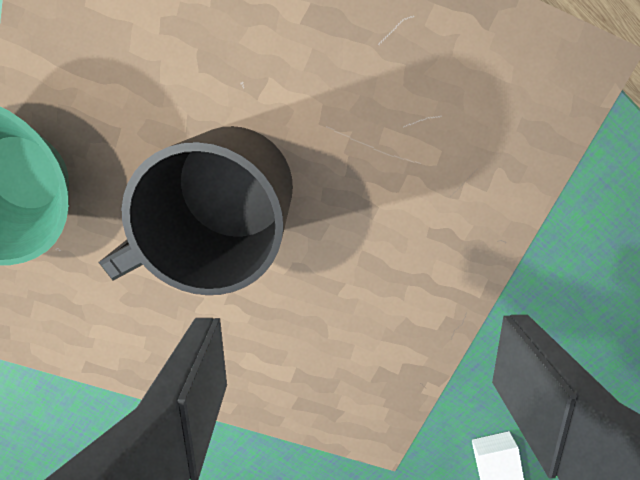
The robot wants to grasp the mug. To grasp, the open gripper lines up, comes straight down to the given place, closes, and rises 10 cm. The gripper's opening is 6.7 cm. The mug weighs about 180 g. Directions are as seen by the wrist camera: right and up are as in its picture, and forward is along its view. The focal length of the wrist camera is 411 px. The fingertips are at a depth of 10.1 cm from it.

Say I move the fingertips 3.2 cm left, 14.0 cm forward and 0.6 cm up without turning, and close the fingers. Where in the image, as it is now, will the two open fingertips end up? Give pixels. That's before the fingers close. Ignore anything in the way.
(226, 277) and (340, 276)

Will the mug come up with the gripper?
No.
